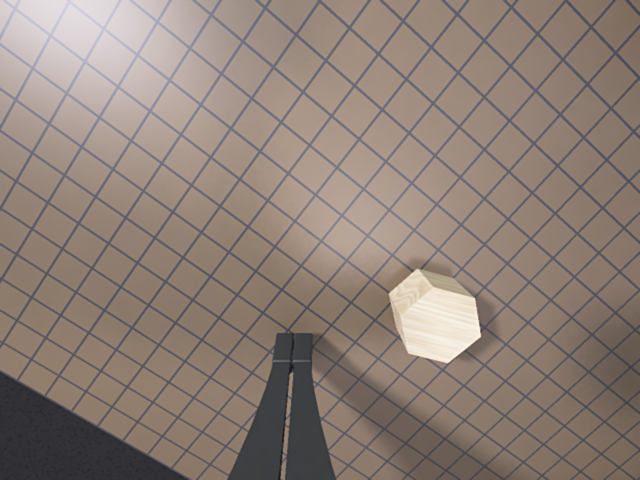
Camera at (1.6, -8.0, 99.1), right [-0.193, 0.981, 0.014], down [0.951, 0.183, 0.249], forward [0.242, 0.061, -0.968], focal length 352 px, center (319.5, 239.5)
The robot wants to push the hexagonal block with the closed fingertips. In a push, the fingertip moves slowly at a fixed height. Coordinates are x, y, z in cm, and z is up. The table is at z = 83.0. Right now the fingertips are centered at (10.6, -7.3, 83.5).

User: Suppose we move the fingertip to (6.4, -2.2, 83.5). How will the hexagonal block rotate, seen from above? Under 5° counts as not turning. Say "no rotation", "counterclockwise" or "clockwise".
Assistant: clockwise

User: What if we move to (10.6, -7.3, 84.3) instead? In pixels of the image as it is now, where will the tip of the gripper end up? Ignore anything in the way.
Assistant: (293, 347)

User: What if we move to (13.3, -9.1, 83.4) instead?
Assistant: (249, 377)

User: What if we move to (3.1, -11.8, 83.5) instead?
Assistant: (222, 167)
